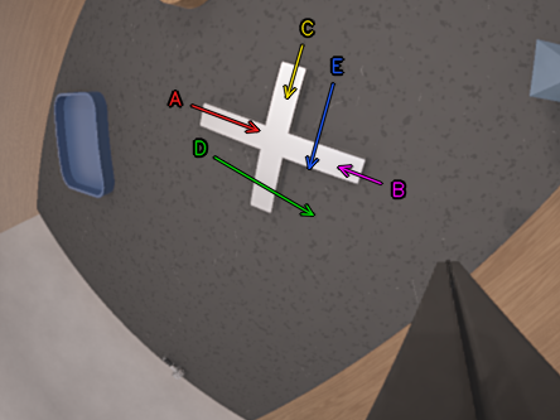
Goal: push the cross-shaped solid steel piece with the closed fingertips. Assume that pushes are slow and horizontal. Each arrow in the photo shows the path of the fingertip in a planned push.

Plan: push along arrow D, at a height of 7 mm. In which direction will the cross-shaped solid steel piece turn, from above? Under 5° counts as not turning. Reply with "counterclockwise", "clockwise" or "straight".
counterclockwise
